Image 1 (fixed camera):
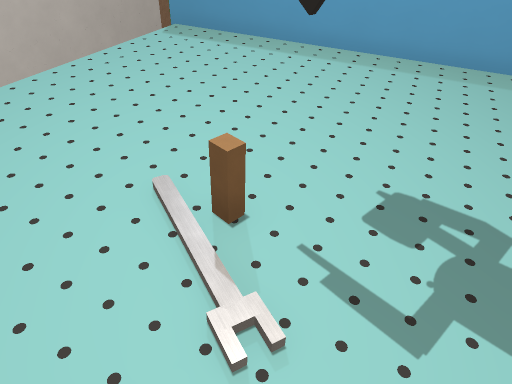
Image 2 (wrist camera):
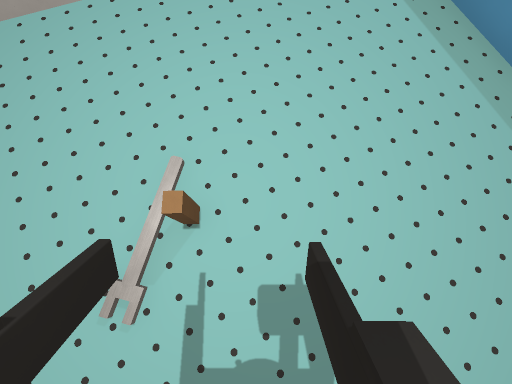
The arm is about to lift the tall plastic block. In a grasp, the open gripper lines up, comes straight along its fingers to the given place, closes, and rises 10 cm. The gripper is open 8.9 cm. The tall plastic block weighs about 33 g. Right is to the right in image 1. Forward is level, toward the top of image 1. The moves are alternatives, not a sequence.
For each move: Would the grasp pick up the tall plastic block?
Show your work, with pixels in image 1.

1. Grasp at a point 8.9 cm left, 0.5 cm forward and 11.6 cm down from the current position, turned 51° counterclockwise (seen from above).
Open fingertips: (220, 120) and (218, 173)
Their height above the table: 7.1 cm
Way in: clear.
The fingers overlap it by 1.5 cm from their tips.
Width at the pads: 3.1 cm
Once gripped, the pads press on it head-on.
Weight: about 33 g
Center of mass: (227, 180)
The pads can hold that.
Answer: Yes

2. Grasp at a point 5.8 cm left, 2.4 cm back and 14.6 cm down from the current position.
Open fingertips: (211, 215) and (291, 174)
Their height above the table: 4.1 cm
Way in: clear.
Between the pads: nothing. They close 1.4 cm to the side of it.
Answer: No

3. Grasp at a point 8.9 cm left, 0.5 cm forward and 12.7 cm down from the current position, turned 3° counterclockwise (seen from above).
Open fingertips: (176, 174) and (255, 137)
Their height above the table: 6.0 cm
Way in: clear.
The fingers overlap it by 2.6 cm from their tips.
Width at the pads: 2.0 cm
Once gripped, the pads press on it head-on.
Weight: about 33 g
Center of mass: (227, 180)
The pads can hold that.
Answer: Yes

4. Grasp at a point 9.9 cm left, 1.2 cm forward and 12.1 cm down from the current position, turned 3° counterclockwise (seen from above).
Open fingertips: (165, 163) and (245, 128)
Their height above the table: 6.6 cm
Way in: clear.
The fingers overlap it by 2.1 cm from their tips.
Width at the pads: 1.9 cm
Once gripped, the pads press on it head-on.
Weight: about 33 g
Center of mass: (227, 180)
The pads can hold that.
Answer: Yes

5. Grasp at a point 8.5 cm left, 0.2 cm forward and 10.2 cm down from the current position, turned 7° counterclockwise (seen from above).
Open fingertips: (181, 150) and (259, 113)
Their height above the table: 8.5 cm
Way in: clear.
Between the pads: nothing. They close 0.2 cm short of it.
Answer: No
